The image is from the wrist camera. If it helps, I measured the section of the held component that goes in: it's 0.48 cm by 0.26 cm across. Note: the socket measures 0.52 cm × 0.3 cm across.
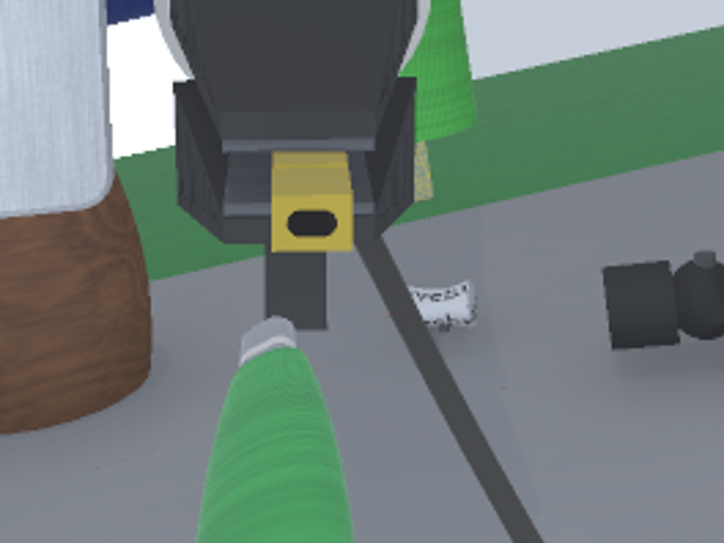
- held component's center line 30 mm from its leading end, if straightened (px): (263, 506)
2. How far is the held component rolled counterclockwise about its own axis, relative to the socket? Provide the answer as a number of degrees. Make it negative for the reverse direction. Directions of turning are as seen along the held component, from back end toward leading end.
29
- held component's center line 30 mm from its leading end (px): (270, 506)
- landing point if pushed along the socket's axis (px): (270, 227)
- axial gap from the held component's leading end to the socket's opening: 27.0 mm
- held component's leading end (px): (267, 329)
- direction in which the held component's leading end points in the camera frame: [0.02, -0.31, 0.95]
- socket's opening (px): (311, 223)
